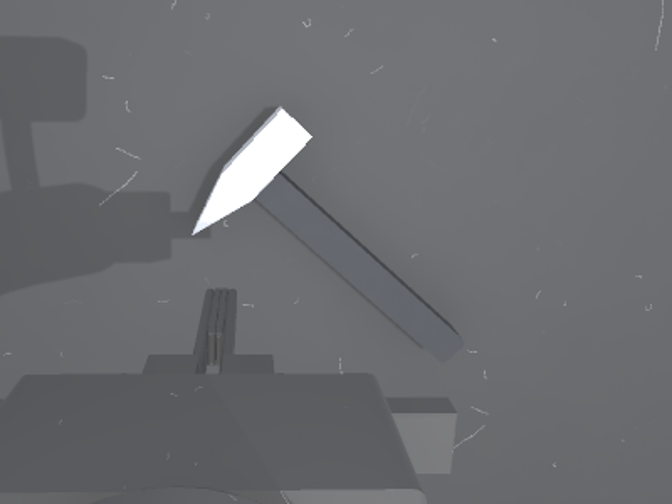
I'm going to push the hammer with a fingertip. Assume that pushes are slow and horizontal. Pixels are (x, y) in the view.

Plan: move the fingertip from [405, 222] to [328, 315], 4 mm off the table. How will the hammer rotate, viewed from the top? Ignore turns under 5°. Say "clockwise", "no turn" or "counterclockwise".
clockwise
